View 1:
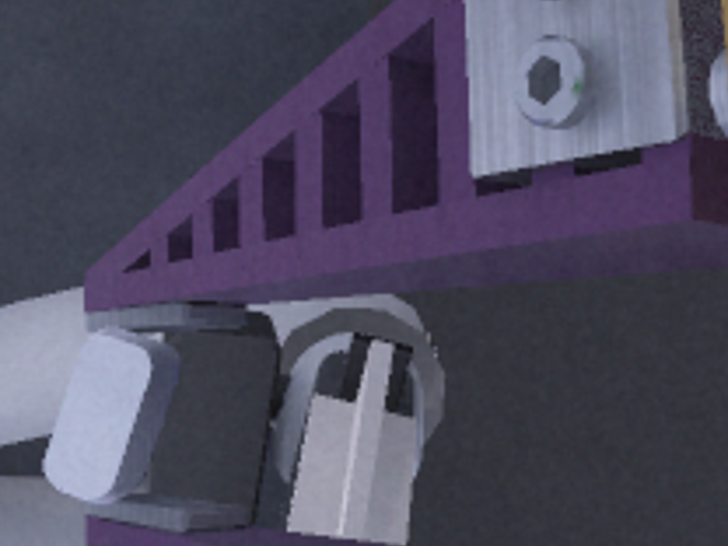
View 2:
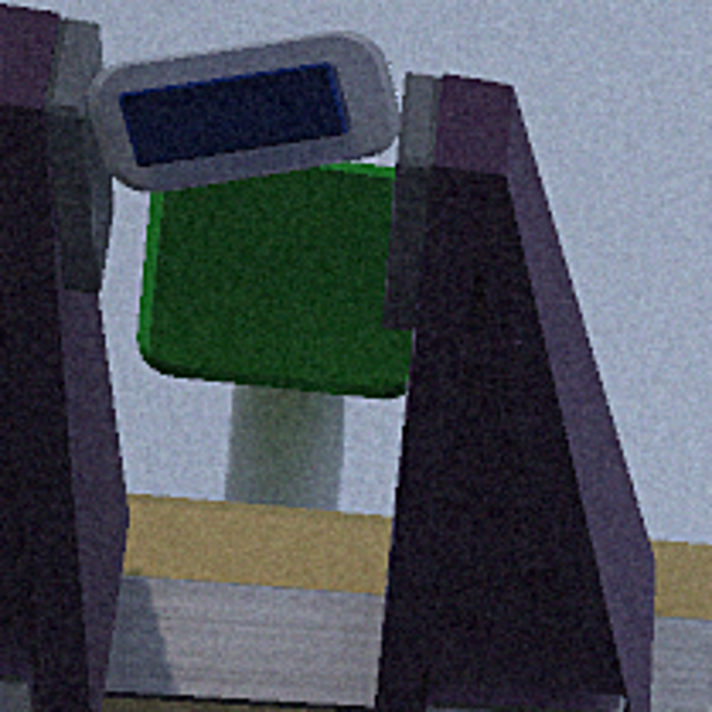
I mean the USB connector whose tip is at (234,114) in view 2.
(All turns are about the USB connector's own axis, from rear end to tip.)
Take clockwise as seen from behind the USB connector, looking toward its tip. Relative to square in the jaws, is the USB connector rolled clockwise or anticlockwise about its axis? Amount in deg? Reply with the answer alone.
clockwise, 19°

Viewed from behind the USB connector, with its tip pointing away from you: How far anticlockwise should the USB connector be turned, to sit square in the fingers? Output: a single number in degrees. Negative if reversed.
+19
